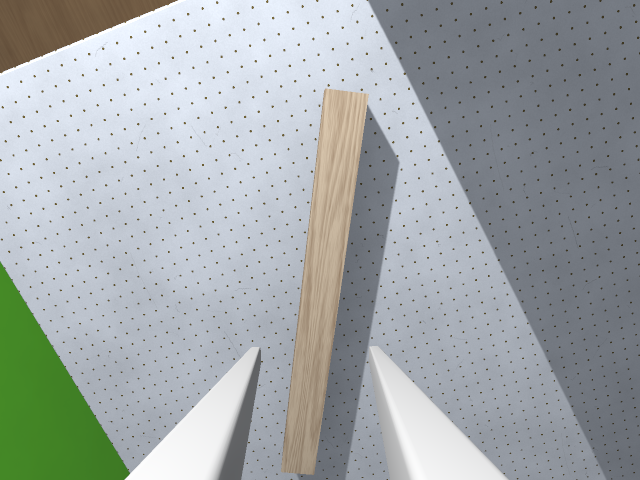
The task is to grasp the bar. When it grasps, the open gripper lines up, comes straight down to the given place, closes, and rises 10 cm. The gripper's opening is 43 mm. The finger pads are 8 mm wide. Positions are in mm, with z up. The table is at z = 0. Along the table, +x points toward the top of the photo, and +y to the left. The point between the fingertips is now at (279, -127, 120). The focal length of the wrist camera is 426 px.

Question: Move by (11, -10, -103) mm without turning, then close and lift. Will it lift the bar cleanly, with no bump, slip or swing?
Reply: Yes.
